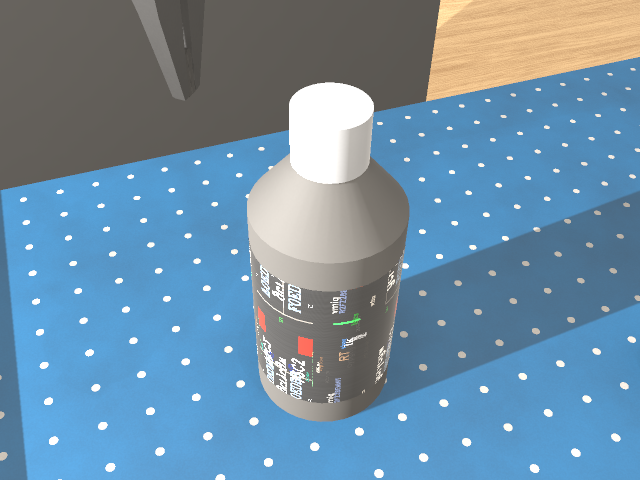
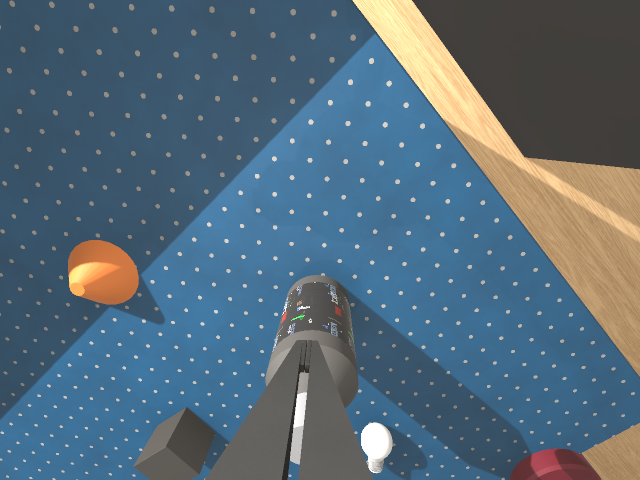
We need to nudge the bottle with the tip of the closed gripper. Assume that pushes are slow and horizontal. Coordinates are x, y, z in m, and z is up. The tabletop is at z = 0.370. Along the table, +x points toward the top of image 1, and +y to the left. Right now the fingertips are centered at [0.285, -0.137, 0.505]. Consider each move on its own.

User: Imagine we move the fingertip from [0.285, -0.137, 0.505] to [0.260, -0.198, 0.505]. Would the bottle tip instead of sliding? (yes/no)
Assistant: yes

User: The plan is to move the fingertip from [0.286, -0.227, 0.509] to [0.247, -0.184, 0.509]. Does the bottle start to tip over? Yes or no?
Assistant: Yes

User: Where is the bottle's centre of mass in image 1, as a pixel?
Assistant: [325, 279]

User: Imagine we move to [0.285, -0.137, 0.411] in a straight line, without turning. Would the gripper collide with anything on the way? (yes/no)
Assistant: no

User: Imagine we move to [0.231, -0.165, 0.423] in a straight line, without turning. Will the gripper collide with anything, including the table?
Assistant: Yes.

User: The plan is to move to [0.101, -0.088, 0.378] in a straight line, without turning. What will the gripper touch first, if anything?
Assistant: The cone
